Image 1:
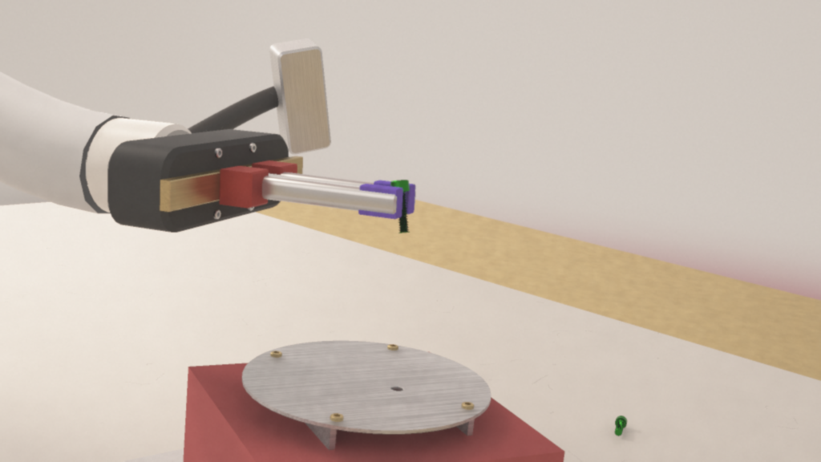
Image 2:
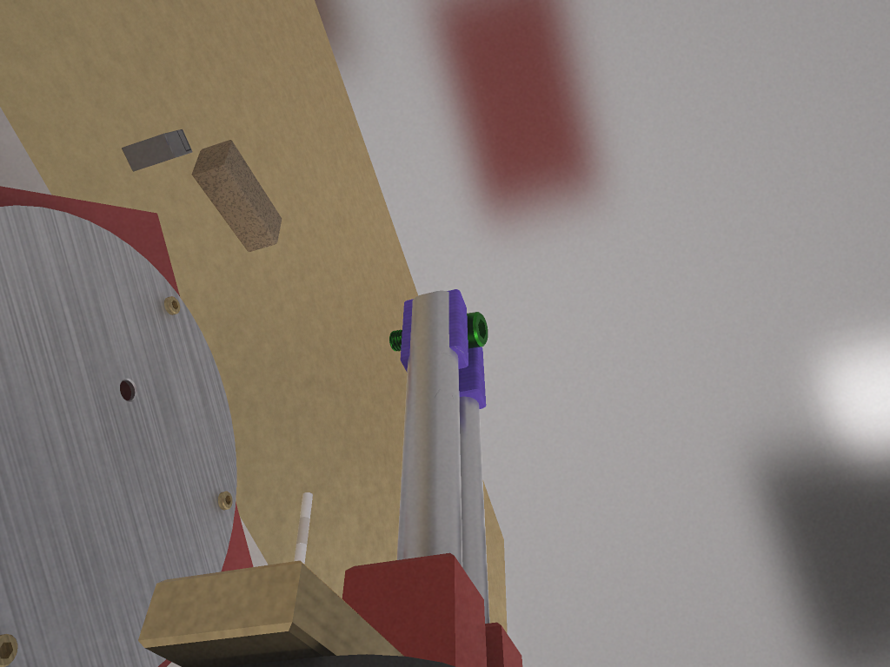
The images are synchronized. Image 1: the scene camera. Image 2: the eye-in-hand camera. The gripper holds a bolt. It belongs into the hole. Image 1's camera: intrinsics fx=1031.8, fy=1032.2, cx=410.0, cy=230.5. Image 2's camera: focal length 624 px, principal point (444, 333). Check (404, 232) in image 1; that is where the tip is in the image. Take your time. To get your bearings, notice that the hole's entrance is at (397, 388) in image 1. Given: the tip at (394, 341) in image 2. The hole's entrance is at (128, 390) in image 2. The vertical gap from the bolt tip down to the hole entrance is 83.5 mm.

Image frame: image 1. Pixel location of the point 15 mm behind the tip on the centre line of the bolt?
(401, 203)
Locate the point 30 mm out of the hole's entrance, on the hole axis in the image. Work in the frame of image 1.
(402, 333)
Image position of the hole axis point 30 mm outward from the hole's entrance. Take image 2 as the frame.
(217, 367)
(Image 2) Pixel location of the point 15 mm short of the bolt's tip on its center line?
(442, 334)
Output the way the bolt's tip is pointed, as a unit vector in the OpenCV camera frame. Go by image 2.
[-0.90, 0.13, 0.42]
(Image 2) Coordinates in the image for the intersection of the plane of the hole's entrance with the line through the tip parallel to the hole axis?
(135, 405)
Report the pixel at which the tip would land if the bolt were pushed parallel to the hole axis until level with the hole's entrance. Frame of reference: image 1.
(389, 389)
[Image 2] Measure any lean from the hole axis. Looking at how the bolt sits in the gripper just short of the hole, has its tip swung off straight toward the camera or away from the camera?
Its tip has swung 15° away from the camera.
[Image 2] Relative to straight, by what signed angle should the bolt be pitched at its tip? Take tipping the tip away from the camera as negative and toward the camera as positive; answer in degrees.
+15°
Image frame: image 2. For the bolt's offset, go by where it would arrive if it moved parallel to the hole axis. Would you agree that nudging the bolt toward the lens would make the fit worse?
No
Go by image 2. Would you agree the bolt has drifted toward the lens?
No
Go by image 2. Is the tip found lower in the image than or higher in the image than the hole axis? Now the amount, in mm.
5.0 mm lower
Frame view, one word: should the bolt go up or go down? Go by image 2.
up
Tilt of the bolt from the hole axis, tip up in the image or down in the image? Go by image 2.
Up
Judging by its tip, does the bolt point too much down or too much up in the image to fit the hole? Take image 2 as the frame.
up
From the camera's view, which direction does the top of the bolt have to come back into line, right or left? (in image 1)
Right
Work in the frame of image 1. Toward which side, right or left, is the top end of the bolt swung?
left
